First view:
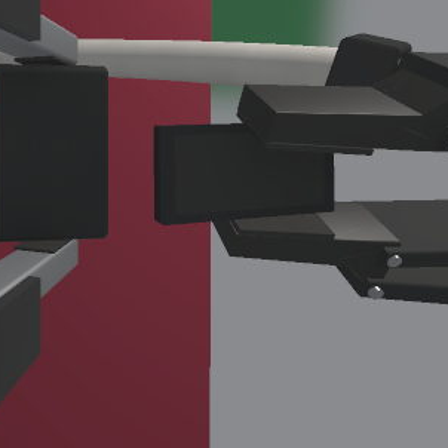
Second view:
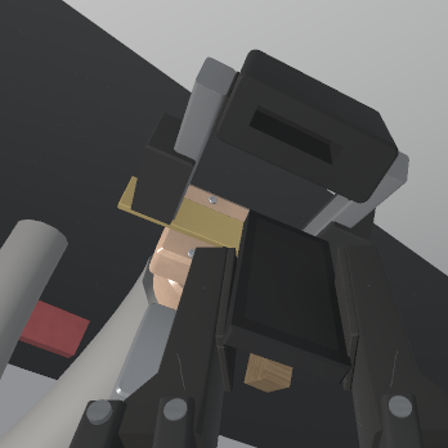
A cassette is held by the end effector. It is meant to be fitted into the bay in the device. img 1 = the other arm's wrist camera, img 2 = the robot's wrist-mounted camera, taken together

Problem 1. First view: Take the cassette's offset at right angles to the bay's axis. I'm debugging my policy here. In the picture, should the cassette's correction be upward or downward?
Upward

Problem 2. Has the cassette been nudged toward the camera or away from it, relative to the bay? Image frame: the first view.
Toward it

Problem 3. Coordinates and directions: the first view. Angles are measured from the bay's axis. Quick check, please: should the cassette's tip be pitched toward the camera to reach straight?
No

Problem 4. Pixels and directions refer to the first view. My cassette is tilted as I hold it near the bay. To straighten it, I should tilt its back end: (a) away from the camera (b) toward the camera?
b

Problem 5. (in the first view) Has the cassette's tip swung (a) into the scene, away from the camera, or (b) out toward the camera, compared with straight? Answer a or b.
b

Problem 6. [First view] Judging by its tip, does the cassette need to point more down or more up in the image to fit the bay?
up

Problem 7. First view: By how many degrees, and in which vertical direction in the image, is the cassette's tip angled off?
2° down

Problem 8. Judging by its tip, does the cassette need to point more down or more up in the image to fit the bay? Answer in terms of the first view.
up
